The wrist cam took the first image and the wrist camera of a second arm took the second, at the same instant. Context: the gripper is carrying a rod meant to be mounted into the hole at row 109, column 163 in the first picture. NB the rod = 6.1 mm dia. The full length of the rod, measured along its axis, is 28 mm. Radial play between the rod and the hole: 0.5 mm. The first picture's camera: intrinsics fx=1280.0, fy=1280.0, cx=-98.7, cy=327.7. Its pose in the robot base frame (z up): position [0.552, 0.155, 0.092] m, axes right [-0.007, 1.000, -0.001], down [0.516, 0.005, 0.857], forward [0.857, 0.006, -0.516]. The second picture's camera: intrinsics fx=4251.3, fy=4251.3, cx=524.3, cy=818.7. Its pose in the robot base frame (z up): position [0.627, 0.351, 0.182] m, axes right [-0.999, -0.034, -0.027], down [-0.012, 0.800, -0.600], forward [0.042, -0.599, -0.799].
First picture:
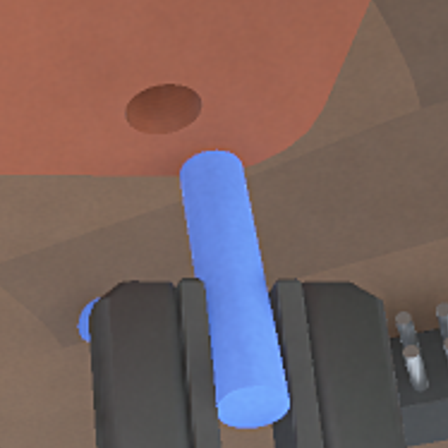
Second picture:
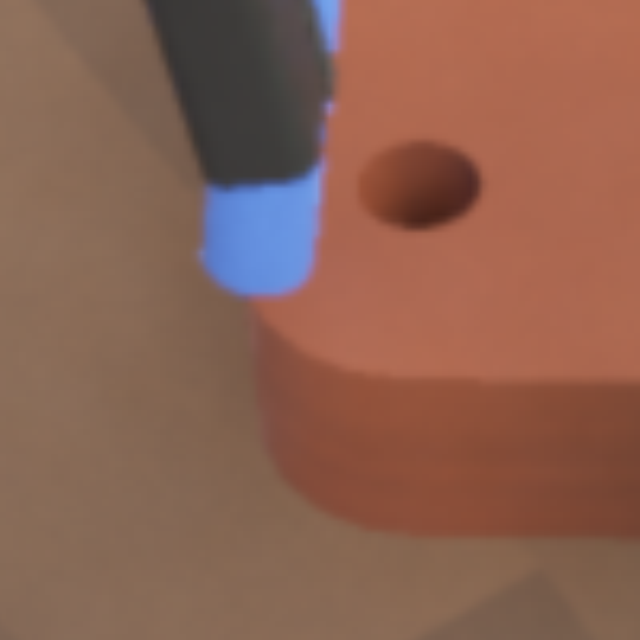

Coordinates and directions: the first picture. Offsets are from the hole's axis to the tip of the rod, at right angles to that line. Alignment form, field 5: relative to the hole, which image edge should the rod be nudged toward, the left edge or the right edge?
Left edge
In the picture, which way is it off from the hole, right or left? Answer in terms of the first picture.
right
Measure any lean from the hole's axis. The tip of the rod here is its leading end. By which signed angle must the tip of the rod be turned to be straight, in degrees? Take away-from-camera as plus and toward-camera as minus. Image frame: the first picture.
-8°
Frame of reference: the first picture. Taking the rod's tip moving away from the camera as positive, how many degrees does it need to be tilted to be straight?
-8°
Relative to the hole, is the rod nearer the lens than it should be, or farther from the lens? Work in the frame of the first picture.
Farther
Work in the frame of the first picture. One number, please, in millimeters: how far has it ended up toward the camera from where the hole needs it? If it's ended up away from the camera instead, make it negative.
-10.0 mm
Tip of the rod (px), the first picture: (211, 173)
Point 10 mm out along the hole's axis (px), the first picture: (175, 196)
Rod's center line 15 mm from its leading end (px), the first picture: (231, 288)
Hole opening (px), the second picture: (419, 185)
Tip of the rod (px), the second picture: (257, 256)
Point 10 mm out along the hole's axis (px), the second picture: (410, 52)
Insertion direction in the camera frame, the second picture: [0.03, 0.60, 0.80]
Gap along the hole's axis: 0.6 mm
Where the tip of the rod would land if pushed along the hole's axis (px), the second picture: (258, 263)
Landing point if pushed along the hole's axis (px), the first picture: (210, 168)
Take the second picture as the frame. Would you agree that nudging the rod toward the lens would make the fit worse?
Yes
